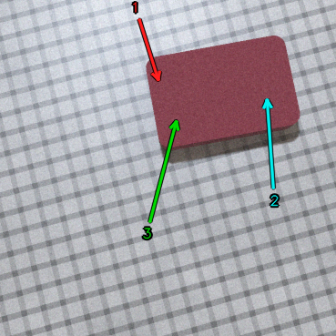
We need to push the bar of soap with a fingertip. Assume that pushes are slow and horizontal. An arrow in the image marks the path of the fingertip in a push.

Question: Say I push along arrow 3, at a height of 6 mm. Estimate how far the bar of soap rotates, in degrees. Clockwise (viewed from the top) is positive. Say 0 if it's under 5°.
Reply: 21
